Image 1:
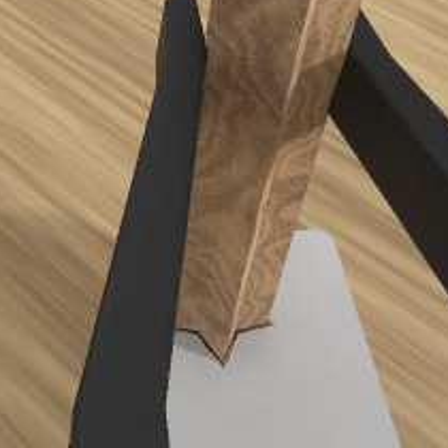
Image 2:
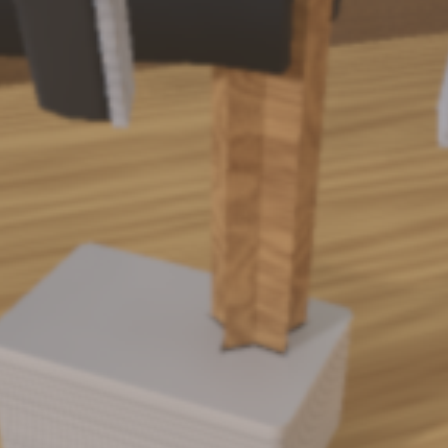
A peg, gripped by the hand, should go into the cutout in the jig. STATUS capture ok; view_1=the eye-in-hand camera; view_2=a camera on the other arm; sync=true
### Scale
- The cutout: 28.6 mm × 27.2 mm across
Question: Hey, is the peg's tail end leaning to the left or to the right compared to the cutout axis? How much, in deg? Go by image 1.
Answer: 0°

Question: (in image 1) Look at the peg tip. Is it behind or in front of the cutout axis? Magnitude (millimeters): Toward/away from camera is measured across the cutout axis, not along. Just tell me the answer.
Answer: 0.0 mm

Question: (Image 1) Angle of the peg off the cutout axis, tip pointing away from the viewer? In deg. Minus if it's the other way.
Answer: 0

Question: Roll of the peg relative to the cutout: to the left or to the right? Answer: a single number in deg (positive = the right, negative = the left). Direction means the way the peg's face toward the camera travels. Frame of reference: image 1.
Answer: 0
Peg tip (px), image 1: (212, 306)
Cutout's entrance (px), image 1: (213, 307)
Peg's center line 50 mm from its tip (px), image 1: (237, 191)
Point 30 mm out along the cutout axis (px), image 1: (226, 242)
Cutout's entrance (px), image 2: (257, 327)
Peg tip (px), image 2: (257, 326)
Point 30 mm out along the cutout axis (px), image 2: (261, 235)
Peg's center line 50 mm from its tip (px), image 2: (264, 165)
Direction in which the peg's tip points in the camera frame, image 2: [-0.04, 0.76, 0.65]
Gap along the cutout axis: 0.4 mm
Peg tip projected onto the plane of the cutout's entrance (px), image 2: (257, 327)
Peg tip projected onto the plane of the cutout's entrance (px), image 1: (212, 307)
